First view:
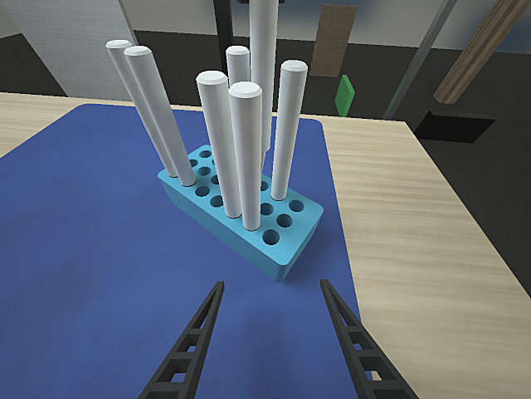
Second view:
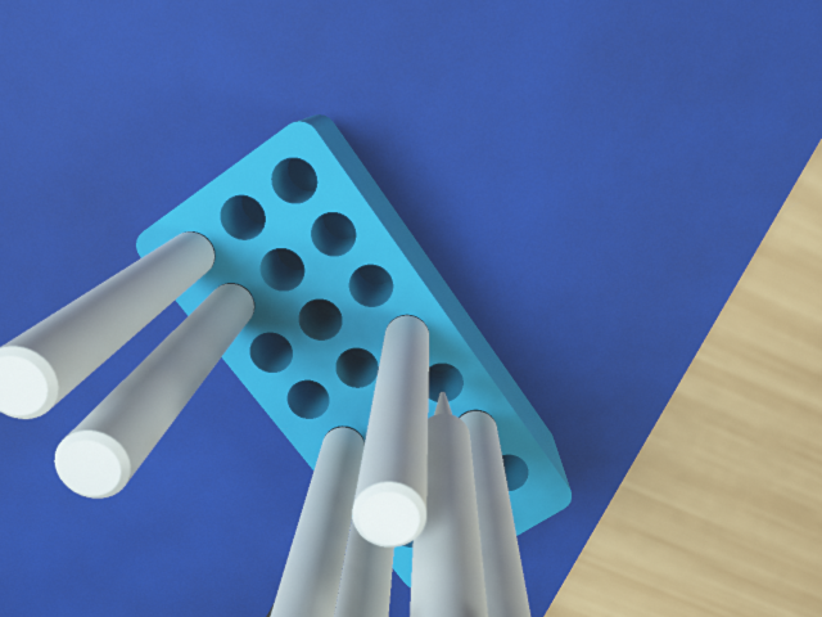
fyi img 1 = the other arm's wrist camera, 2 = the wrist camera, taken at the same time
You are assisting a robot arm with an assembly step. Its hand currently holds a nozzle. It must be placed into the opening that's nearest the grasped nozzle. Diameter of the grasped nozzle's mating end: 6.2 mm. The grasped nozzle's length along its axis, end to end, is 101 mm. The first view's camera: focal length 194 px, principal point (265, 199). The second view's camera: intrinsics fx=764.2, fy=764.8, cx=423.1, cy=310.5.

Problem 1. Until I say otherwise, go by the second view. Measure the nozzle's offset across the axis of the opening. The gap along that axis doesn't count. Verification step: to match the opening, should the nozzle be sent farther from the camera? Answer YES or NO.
YES
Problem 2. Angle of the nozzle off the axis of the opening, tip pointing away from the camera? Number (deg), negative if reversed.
0
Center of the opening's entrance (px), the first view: (261, 186)
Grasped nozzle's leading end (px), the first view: (260, 173)
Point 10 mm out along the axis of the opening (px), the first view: (261, 176)
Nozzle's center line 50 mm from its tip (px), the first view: (262, 99)
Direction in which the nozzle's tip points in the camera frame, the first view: [-0.03, 0.63, 0.77]
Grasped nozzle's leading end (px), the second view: (442, 394)
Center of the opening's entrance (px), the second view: (442, 383)
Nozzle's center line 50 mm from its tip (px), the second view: (446, 513)
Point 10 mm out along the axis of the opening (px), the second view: (442, 399)
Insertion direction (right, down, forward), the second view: [0.01, -0.30, 0.96]
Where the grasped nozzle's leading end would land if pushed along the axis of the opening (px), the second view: (442, 376)
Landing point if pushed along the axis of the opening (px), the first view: (260, 184)
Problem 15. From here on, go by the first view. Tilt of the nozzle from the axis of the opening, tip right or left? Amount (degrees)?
0°
